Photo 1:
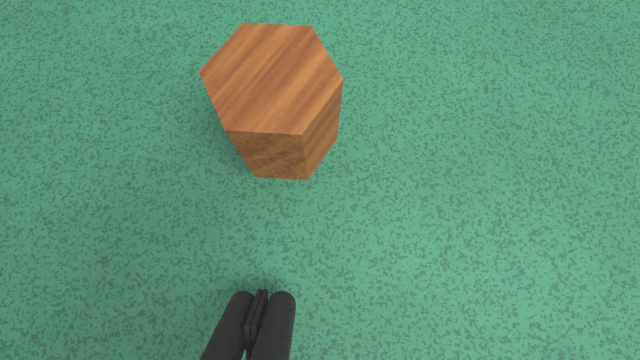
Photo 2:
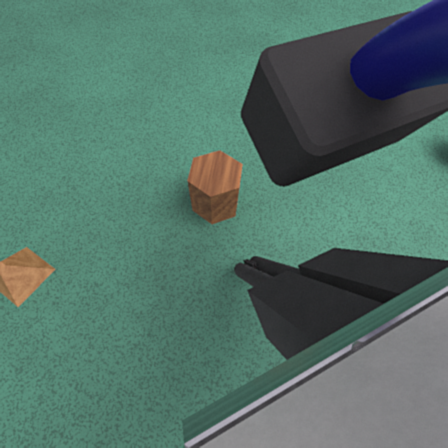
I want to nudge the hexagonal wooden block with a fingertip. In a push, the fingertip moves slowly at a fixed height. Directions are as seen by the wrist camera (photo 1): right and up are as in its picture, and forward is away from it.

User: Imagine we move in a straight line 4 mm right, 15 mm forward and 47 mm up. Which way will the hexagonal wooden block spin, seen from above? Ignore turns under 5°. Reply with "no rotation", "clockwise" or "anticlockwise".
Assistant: no rotation
